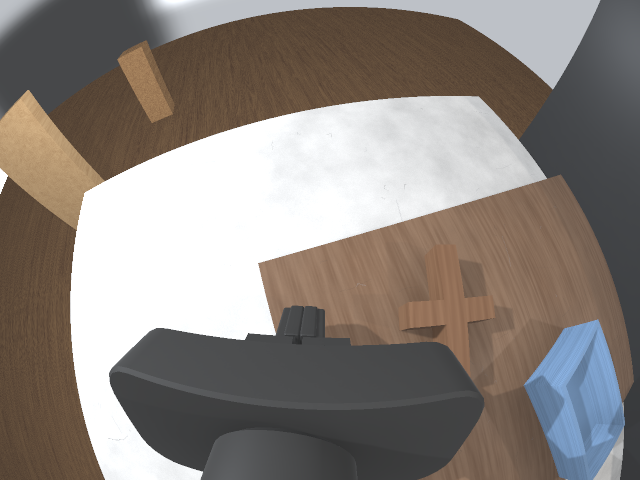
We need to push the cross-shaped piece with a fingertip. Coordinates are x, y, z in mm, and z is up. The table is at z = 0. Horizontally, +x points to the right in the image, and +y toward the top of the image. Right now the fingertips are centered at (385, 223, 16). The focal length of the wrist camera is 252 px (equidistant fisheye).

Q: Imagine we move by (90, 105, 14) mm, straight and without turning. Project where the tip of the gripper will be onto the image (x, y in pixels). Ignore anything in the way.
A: (423, 169)

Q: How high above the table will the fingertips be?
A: 30 mm

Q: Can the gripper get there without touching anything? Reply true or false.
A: true
